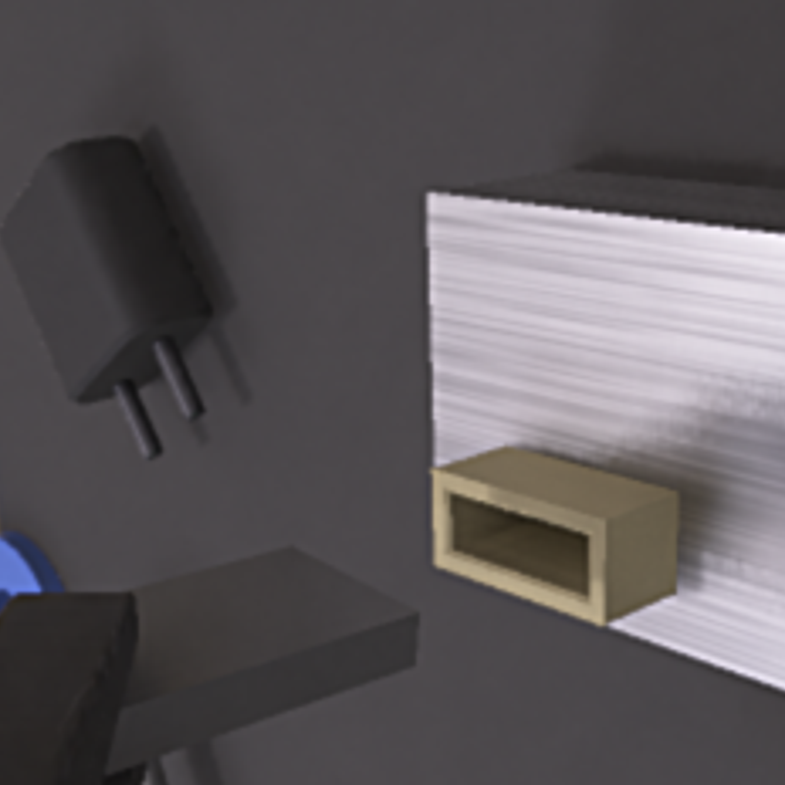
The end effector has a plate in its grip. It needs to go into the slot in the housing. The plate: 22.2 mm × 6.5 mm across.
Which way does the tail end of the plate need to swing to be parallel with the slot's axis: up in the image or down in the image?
Down
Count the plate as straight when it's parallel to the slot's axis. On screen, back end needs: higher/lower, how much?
Lower, 2.7°
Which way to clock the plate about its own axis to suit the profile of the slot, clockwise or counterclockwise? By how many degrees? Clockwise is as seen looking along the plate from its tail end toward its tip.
Counterclockwise, 5.0 degrees
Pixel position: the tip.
(353, 603)
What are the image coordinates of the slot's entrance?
(514, 544)
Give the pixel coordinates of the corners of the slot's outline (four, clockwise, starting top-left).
(446, 492), (587, 536), (587, 599), (448, 551)
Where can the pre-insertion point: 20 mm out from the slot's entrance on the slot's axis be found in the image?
(393, 589)
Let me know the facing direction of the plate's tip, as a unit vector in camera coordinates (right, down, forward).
[0.75, -0.21, 0.63]
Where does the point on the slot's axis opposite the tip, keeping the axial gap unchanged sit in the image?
(356, 603)
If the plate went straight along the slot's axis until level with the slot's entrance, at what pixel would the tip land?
(510, 544)
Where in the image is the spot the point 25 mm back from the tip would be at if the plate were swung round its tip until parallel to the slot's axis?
(169, 672)
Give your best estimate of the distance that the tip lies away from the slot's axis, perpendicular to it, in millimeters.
1 mm
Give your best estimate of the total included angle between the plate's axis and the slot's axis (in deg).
3.0 degrees
